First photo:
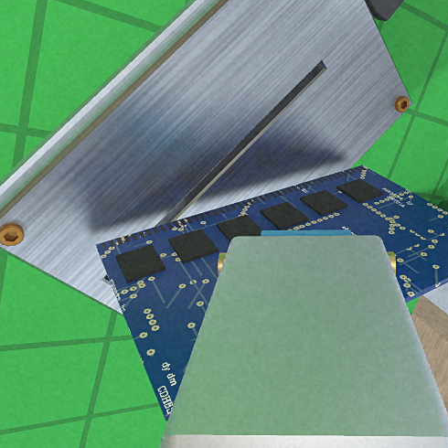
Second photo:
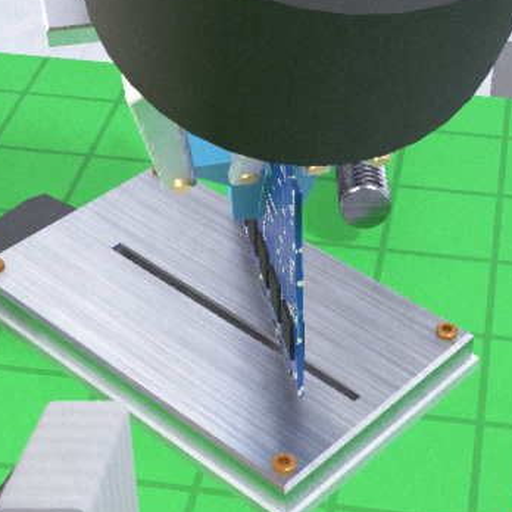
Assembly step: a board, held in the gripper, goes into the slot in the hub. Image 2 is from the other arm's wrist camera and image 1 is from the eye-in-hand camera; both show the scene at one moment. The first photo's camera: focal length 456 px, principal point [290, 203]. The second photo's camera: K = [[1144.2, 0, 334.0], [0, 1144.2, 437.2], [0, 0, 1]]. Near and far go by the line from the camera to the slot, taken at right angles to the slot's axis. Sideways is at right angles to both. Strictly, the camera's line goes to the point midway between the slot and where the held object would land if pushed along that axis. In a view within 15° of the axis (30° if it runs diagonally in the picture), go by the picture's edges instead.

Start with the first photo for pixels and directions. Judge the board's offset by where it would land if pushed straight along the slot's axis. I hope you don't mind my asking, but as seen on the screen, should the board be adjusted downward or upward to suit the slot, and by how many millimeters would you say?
Upward, 1.1 mm
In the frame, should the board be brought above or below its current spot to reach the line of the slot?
Above
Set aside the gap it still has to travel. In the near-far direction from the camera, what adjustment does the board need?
Move it nearer the camera.
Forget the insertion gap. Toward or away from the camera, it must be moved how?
Toward the camera
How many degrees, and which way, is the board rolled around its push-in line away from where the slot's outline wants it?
34° clockwise.
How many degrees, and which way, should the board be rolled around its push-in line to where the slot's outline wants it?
34° counterclockwise.
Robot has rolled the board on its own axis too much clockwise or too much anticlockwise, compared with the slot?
clockwise
